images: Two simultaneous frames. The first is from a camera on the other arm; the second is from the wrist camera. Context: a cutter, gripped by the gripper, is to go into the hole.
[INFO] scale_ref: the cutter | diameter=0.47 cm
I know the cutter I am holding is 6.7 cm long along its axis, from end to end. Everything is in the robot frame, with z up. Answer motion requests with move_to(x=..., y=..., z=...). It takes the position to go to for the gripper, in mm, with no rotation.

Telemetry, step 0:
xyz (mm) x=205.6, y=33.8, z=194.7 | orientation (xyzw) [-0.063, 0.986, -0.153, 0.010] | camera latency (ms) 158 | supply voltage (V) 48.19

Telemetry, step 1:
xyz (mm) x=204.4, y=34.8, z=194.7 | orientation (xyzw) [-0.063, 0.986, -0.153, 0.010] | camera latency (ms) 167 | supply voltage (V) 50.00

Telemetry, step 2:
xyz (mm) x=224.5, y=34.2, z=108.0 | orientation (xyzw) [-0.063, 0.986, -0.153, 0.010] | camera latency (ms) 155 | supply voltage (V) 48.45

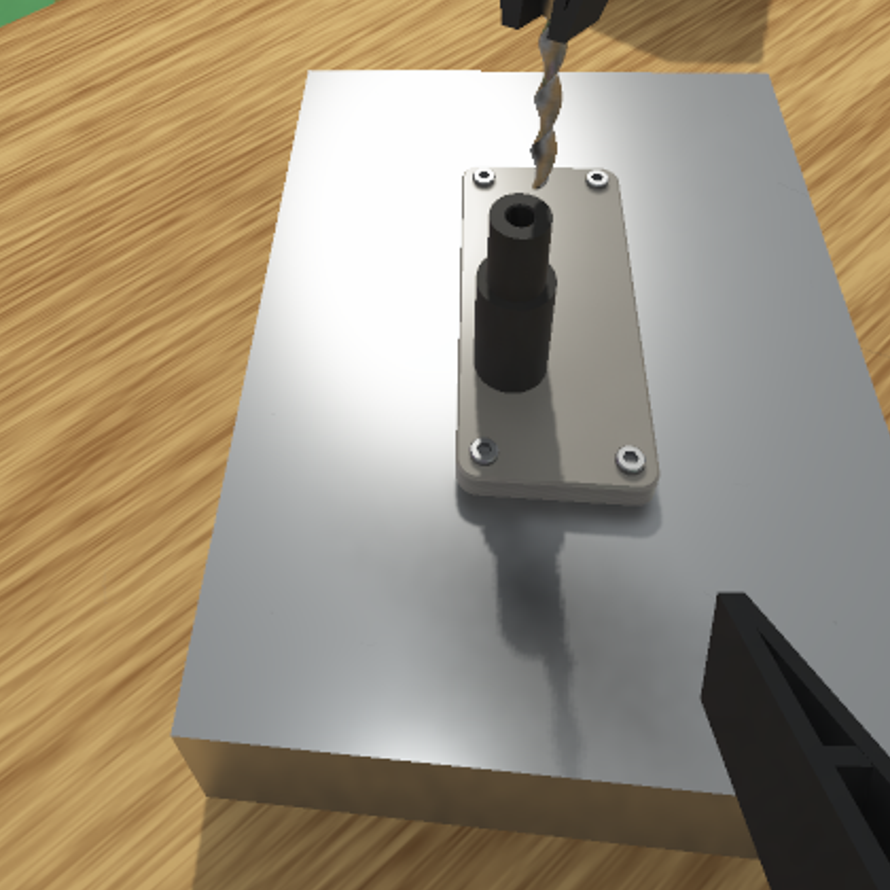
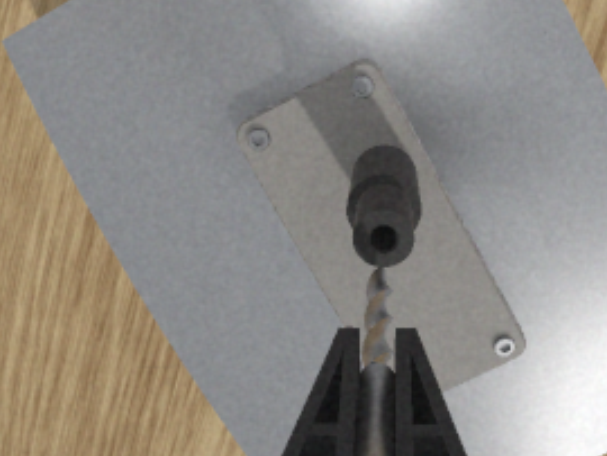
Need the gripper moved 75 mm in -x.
move_to(x=149.5, y=34.2, z=108.0)
